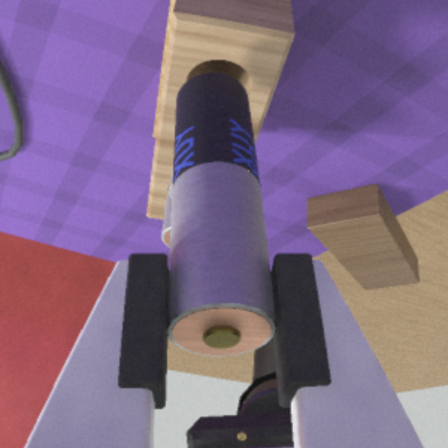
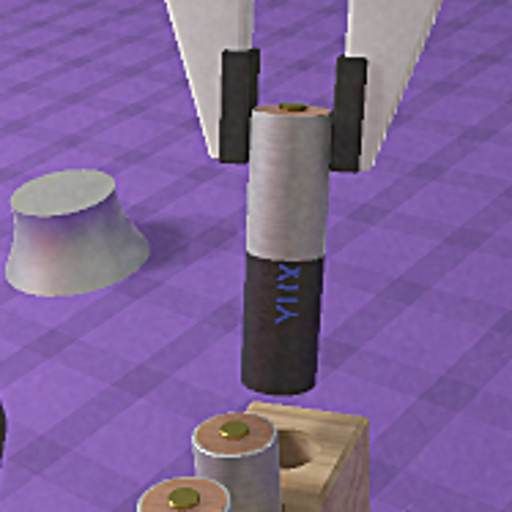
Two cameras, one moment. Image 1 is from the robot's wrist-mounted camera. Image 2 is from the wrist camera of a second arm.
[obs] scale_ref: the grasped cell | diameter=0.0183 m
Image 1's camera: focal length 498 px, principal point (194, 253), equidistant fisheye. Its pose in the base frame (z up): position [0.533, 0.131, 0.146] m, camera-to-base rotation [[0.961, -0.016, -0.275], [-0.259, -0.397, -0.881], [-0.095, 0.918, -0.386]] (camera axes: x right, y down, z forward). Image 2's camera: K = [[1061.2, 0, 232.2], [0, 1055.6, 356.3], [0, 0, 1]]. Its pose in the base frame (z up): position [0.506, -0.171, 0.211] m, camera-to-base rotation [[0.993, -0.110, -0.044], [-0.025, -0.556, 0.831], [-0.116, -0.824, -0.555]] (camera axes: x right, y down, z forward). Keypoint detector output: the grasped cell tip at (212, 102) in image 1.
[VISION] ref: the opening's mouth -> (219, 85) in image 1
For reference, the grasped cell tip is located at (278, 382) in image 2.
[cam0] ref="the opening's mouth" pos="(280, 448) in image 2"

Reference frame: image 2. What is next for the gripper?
Swing the grasped cell's rear end 6 degrees left and 6 degrees toward the camera, pivoting on its leading end. Shift the grasped cell 7 mm toward the camera. Then guide it straight in.
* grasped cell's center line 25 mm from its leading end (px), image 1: (215, 168)
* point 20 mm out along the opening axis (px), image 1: (215, 135)
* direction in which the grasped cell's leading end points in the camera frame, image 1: [0.00, -0.79, 0.61]
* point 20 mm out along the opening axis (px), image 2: (276, 376)
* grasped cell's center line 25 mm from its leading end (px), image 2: (283, 283)
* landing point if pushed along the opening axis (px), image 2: (281, 433)
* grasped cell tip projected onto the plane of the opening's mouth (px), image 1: (215, 66)
